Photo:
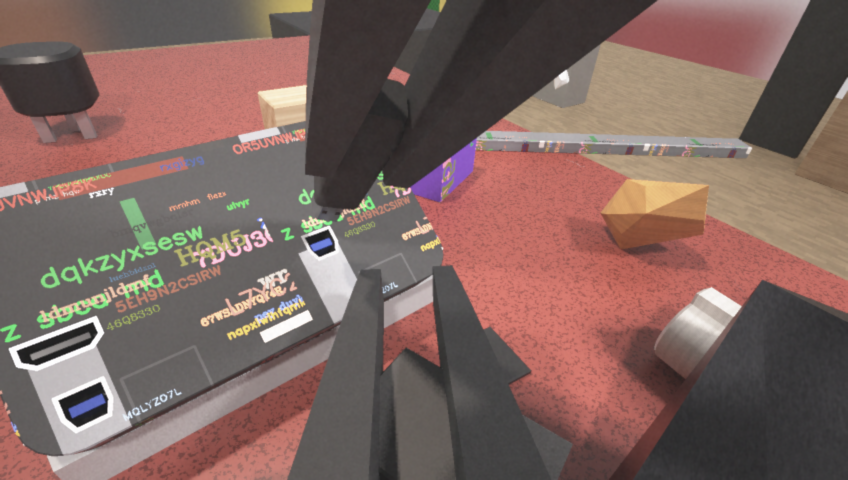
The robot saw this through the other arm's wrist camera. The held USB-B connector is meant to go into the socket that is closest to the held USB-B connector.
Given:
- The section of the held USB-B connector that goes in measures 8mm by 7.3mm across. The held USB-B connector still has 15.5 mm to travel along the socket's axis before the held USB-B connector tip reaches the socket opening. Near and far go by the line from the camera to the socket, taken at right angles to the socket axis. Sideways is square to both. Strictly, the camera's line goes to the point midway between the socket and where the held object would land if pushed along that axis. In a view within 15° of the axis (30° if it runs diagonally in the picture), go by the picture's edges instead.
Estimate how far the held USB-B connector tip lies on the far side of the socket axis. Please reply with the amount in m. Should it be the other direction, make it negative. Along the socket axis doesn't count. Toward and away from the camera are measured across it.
0.003
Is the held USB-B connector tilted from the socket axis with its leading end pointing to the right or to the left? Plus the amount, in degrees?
0 deg
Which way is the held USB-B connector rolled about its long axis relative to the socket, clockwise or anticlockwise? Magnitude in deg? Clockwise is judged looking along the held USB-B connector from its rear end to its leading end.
clockwise, 26 deg
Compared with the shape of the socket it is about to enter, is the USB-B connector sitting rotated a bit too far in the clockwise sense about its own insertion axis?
Yes
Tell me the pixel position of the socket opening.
[322, 243]
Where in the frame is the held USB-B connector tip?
[326, 209]
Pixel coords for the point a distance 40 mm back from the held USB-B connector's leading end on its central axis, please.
[368, 125]
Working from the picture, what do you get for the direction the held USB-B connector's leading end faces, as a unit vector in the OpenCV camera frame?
[-0.41, 0.33, 0.85]
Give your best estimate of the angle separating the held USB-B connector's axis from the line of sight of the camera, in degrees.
28 deg
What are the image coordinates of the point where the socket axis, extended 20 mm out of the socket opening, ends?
[337, 217]
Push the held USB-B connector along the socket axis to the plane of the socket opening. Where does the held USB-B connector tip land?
[315, 230]
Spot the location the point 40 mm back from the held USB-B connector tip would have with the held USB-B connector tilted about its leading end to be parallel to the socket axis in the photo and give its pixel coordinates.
[368, 125]
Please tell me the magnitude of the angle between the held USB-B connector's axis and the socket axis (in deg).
0 deg
